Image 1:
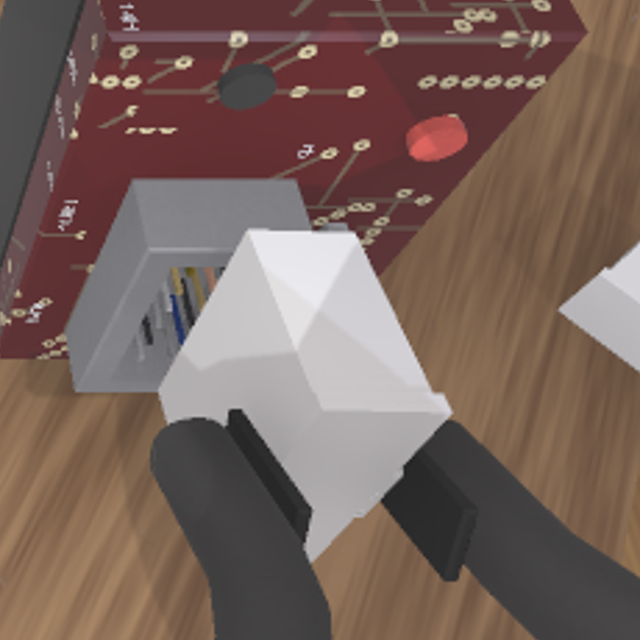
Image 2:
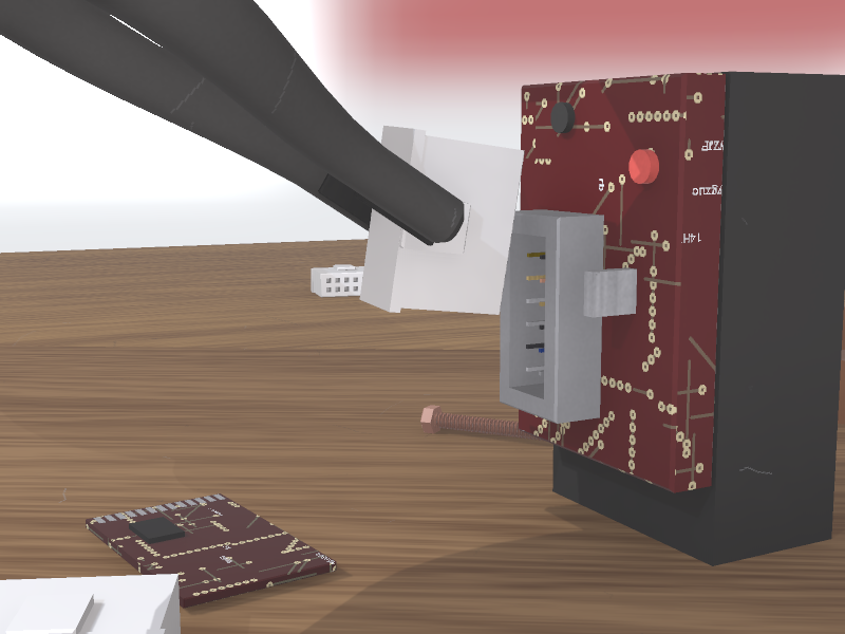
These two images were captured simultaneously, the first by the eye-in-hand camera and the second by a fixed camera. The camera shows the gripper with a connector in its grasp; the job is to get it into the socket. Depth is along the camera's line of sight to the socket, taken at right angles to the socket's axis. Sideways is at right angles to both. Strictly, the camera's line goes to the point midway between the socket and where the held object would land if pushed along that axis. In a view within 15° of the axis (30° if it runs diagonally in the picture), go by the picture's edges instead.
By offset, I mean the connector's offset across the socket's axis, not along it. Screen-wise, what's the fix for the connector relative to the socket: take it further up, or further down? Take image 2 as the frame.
Take it further down on the screen.

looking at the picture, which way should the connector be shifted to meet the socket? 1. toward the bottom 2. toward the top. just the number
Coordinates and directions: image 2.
1

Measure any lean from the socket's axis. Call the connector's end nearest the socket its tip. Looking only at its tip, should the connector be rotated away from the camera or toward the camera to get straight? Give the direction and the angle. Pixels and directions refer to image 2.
Toward the camera, 1.6°

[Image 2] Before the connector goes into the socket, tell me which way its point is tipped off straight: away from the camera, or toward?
Away

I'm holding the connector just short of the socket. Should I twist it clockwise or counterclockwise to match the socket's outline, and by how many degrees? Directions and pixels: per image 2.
Counterclockwise, 3.3 degrees.

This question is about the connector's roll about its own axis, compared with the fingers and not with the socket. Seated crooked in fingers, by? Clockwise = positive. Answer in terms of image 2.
+3.3°

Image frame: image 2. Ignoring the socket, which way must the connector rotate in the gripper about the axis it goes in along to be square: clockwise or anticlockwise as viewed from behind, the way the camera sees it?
anticlockwise

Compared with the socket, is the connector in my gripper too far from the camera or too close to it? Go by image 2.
It's too close to the camera.

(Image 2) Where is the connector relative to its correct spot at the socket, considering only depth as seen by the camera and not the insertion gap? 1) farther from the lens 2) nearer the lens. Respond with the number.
2

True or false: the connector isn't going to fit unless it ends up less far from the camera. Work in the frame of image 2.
False

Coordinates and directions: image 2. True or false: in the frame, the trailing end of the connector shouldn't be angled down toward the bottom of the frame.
False

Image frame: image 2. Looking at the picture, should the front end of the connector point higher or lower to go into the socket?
higher
